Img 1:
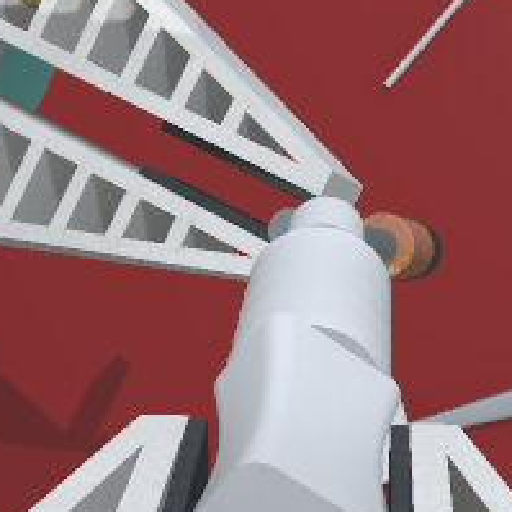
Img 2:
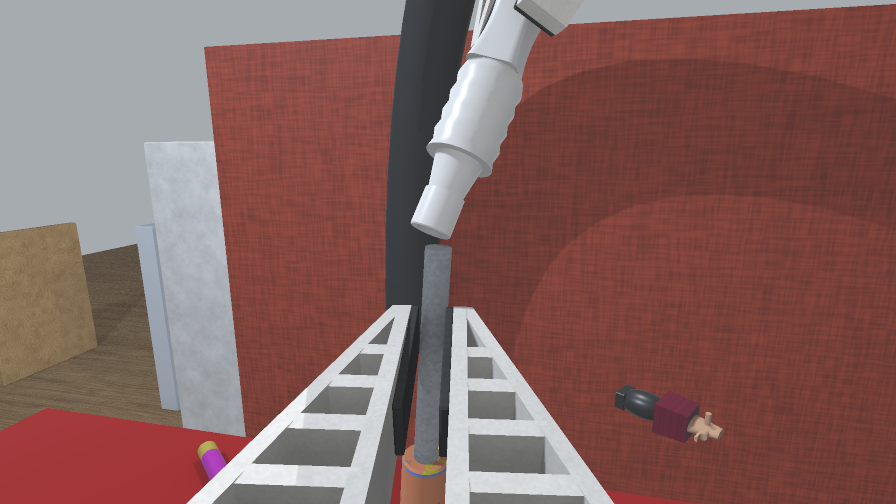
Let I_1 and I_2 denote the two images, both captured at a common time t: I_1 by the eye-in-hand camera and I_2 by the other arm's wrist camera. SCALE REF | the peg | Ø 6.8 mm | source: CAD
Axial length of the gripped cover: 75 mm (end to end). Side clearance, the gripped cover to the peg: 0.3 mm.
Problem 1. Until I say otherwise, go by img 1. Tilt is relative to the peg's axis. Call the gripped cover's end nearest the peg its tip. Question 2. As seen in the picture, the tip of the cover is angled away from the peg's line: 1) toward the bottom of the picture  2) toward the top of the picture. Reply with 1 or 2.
2
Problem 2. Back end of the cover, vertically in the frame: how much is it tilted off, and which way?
23°, down
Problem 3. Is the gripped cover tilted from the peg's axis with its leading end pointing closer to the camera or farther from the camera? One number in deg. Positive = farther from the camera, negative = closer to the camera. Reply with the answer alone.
17
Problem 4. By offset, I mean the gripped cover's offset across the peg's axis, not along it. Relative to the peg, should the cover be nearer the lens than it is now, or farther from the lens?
Farther
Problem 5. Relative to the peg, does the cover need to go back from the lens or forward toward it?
Back from the lens, 6.6 mm.
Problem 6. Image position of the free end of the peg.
(289, 230)
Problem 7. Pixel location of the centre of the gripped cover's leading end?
(326, 230)
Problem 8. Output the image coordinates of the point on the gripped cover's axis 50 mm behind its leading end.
(305, 409)
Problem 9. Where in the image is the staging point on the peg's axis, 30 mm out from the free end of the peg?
(217, 218)
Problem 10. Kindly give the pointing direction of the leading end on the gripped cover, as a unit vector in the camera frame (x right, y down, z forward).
[0.04, -0.44, 0.90]
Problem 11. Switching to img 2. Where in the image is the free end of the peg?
(438, 247)
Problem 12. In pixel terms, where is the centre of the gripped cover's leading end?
(429, 231)
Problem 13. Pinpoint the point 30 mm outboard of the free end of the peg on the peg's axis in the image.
(446, 123)
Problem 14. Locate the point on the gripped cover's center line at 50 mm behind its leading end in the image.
(497, 67)
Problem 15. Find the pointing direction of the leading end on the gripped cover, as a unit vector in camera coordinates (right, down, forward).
[-0.37, 0.92, -0.14]
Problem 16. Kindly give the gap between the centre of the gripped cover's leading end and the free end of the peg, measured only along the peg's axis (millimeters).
2.7 mm
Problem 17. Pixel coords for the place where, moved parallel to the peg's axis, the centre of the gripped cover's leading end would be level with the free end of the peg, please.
(429, 241)
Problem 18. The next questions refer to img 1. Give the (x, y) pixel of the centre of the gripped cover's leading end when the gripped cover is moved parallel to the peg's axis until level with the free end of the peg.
(331, 231)
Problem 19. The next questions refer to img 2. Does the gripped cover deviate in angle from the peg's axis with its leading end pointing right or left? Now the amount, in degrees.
left, 19°
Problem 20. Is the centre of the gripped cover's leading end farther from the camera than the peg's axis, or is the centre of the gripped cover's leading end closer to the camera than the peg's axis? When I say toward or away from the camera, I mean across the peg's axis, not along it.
farther
